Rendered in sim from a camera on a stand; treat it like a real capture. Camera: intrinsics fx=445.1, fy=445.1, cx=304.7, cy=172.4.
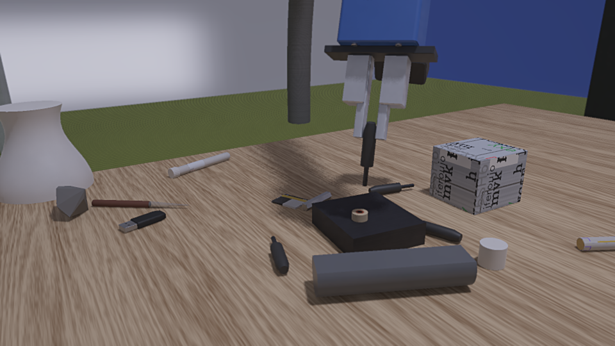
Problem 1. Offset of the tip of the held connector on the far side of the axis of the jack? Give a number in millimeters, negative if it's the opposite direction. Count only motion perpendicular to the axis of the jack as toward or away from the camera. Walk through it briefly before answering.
Tip at (364, 185), jack at (359, 212)
Gap along the axis ≈ 23.9 mm
Pushed straight in, it lands at (363, 212)
Its miss has a component of 0.5 px closer to the camera
Scale that way ≈ 0.48 px/mm
Offset = 0.5 / 0.48 = 1.0 mm
=> -1.0
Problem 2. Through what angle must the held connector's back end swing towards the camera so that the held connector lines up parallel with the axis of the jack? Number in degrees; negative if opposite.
-1
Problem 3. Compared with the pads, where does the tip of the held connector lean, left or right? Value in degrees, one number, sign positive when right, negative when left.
-4
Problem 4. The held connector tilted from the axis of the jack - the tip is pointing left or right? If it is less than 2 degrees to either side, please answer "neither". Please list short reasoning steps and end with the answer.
Tip at (364, 185)
50 mm back along its center line: (370, 126)
If it were straight, that would be at (366, 126)
The difference has a component of 4.4 px right
At about 1.29 px/mm, that's 4.4 / 1.29 = 3.4 mm
Its back end leans asin(3.4 / 50) = 4° that way, so its tip points left
=> left
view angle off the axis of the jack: 66 degrees
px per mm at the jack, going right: 1.2
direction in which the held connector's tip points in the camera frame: [-0.05, 0.93, 0.35]
